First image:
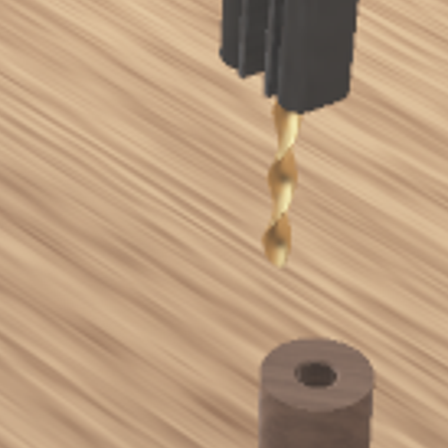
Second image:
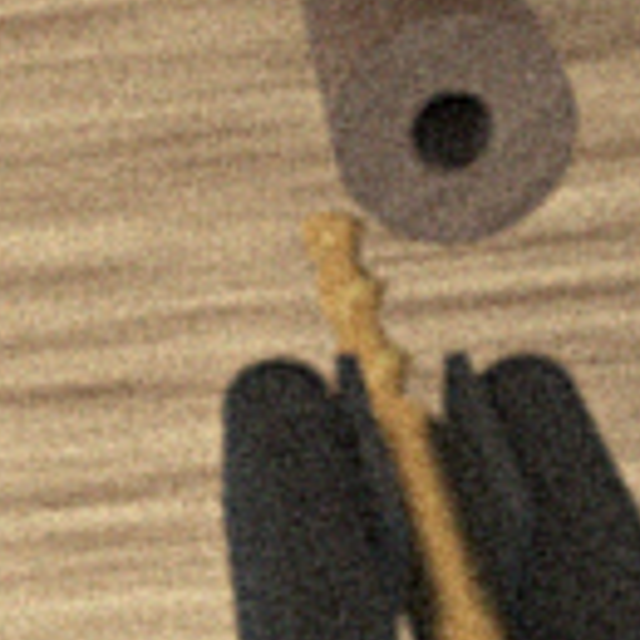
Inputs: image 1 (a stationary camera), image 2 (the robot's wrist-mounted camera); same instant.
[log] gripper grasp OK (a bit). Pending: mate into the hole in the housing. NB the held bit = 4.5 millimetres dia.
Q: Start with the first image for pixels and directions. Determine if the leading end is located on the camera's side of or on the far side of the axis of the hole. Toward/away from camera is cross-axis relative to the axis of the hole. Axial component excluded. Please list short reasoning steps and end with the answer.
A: The first image: leading end at (275, 259), hole at (317, 373)
The second image: leading end at (334, 226), hole at (454, 132)
Let g be the gap along the axis, d the offset away from the first image's camera, and s the offset to the right in the first image
s ≈ -6.9 mm
In the first image it looks 16.8 mm out along the axis: 0.78 g + 0.63 d + 0.01 s = 16.8
In the second image it looks 2.9 mm out along the axis: 0.37 g - 0.83 d - 0.43 s = 2.9
Solving: g = 15.9 mm, d = 7.1 mm
So: far side
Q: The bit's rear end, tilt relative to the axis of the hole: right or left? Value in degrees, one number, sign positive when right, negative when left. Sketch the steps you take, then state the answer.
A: Leading end at (275, 259)
20 mm back along its center line: (284, 145)
If it were straight, that would be at (277, 145)
The difference has a component of 7.1 px right
At about 6.92 px/mm, that's 7.1 / 6.92 = 1.0 mm
Its rear end leans asin(1.0 / 20) = 3° that way, so its leading end points left
So: 3
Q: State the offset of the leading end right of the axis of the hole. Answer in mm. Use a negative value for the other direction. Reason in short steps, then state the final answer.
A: Leading end at (275, 259), hole at (317, 373)
Gap along the axis ≈ 15.9 mm
Pushed straight in, it lands at (273, 342)
Its miss has a component of 44.7 px left
Scale that way ≈ 6.45 px/mm
Offset = 44.7 / 6.45 = 6.9 mm
So: -6.9
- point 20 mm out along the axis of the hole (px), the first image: (321, 267)
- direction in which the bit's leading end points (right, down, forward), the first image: [-0.14, 0.69, 0.71]
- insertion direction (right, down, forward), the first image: [-0.09, 0.68, 0.73]
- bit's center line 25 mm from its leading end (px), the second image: (381, 378)
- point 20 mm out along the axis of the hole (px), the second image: (494, 239)
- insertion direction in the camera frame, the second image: [0.03, -0.47, 0.88]
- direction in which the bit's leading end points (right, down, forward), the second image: [0.01, -0.43, 0.90]
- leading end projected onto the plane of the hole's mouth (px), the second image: (317, 142)
